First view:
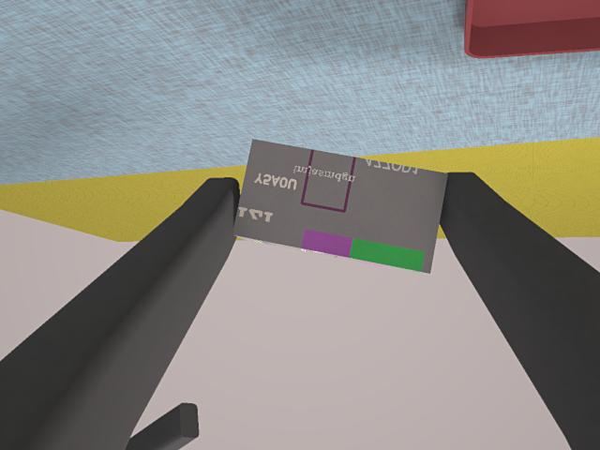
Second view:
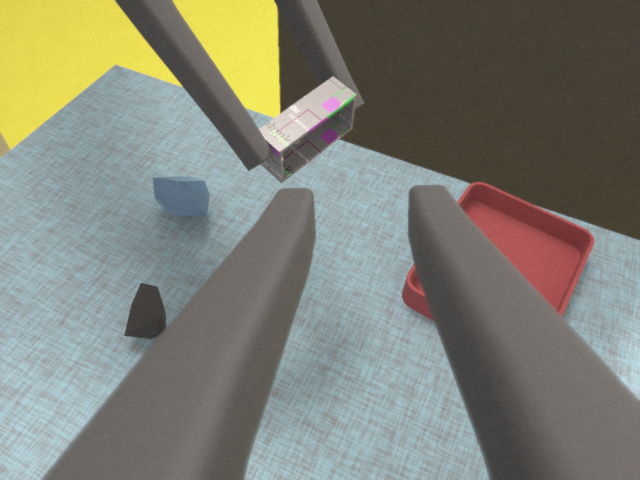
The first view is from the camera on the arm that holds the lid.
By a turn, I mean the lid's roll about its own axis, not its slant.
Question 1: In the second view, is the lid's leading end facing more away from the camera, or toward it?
toward
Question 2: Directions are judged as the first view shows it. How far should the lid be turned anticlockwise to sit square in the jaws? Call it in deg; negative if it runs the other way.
12
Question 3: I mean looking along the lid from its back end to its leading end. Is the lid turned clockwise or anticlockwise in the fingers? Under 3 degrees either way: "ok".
clockwise
